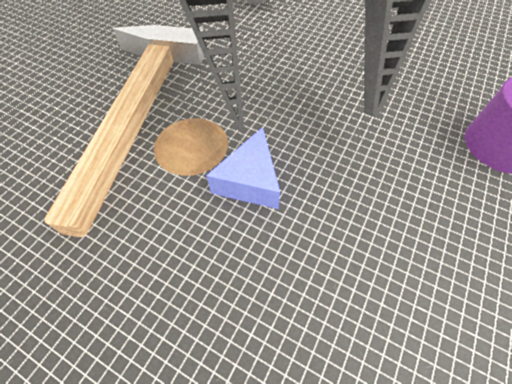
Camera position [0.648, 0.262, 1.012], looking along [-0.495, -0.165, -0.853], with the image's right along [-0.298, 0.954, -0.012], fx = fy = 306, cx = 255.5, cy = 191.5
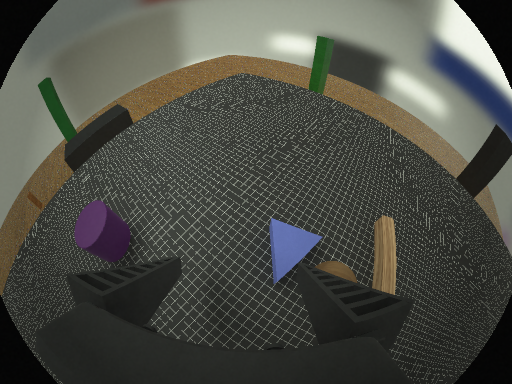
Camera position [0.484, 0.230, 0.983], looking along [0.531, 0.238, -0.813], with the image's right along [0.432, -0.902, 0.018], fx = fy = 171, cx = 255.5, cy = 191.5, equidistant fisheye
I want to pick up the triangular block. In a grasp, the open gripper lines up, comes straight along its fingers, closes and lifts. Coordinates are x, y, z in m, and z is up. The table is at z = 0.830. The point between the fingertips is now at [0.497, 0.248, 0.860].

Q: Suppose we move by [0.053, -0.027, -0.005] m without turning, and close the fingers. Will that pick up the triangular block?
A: No
